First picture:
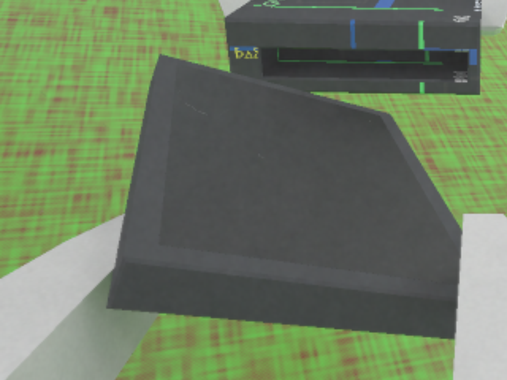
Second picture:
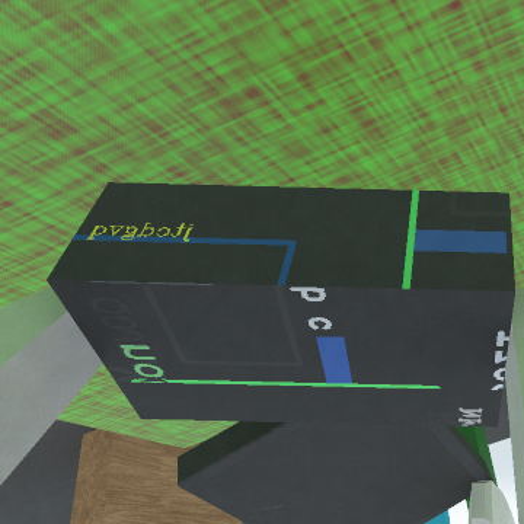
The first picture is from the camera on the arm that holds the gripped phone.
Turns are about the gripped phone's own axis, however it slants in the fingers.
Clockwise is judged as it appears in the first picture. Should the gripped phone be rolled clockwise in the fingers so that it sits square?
no
